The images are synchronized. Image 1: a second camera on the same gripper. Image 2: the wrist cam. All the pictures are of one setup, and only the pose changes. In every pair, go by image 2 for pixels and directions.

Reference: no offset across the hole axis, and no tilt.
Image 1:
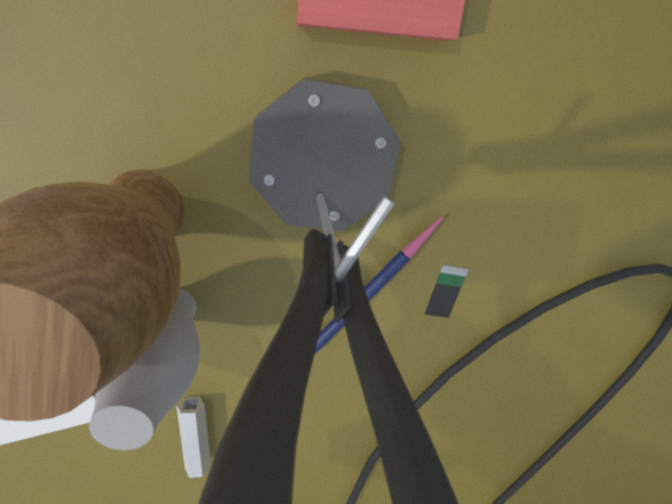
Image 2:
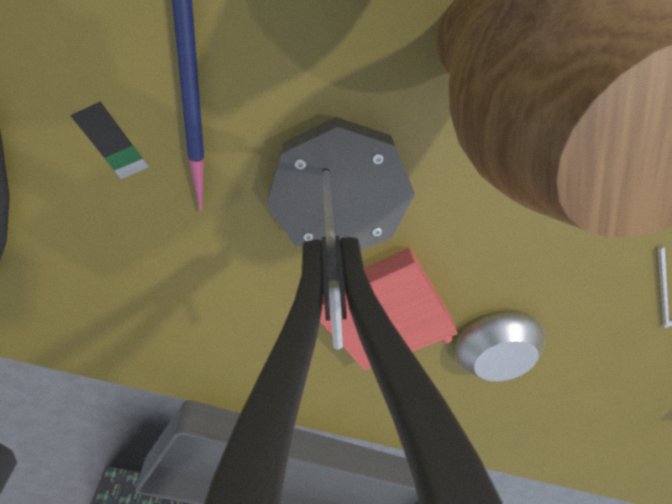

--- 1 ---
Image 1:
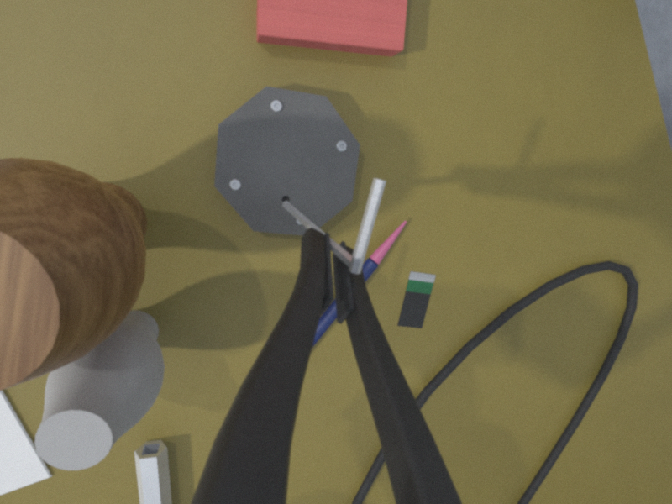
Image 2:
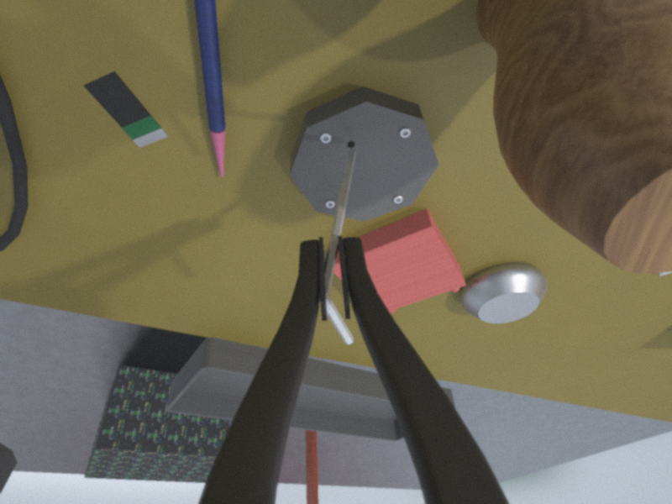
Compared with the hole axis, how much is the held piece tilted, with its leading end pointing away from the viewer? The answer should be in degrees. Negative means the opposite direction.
2
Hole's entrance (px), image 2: [351, 144]
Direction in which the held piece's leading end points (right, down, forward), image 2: [0.15, -0.75, 0.64]
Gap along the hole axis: 6 mm

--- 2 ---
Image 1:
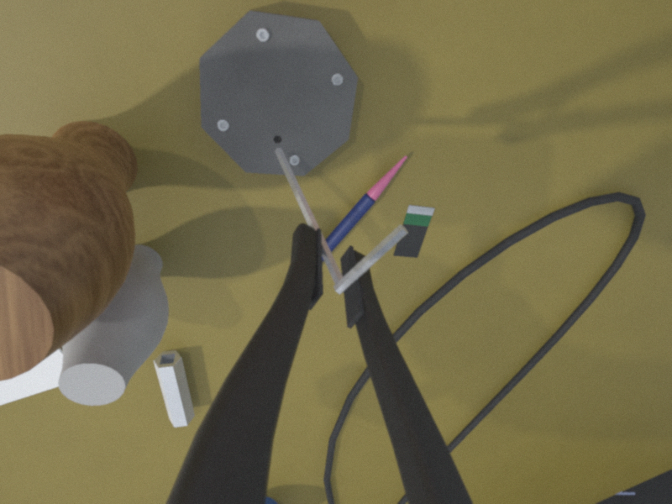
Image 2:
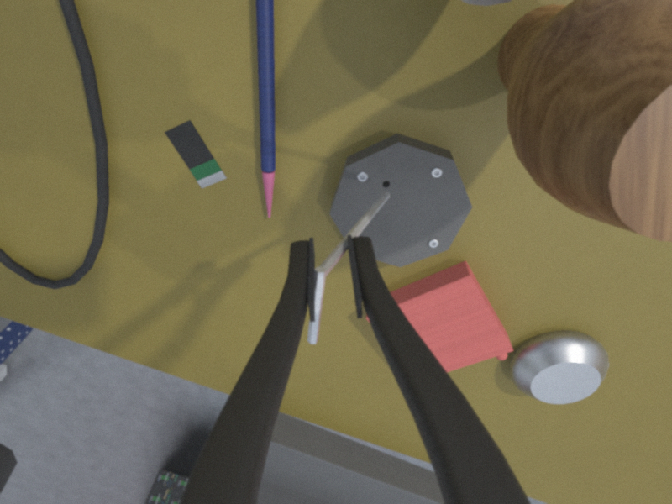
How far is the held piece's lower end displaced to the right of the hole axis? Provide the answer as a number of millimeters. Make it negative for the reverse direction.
0
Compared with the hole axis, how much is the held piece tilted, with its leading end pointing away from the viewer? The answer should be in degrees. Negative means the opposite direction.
9
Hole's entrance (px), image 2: [386, 184]
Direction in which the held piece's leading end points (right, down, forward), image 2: [0.37, -0.43, 0.82]
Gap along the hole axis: 11 mm
